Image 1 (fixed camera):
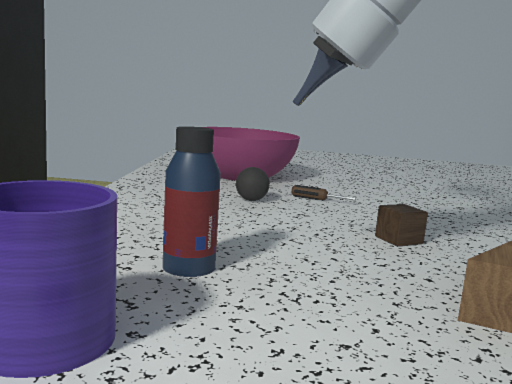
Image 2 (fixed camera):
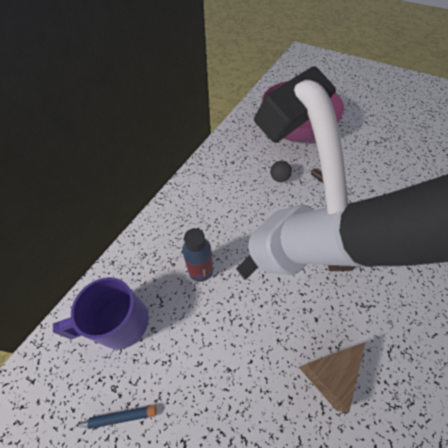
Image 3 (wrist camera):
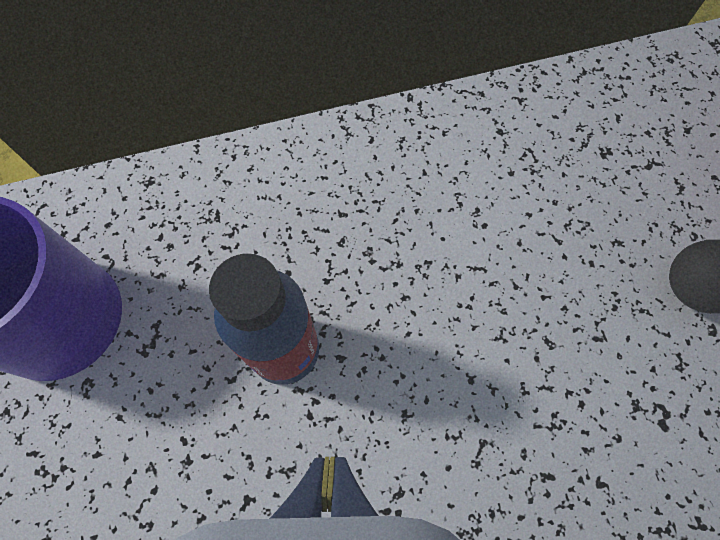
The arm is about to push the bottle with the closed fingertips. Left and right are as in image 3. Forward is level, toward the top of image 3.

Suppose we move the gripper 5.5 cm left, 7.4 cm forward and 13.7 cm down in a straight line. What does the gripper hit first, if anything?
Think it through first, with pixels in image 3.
Path of the gripper's tip: (330, 463) to (255, 337)
Height above the table: 13.3 cm to -0.5 cm
After 9.8 cm, a finger hits the bottle at (271, 366).
Answer: The bottle
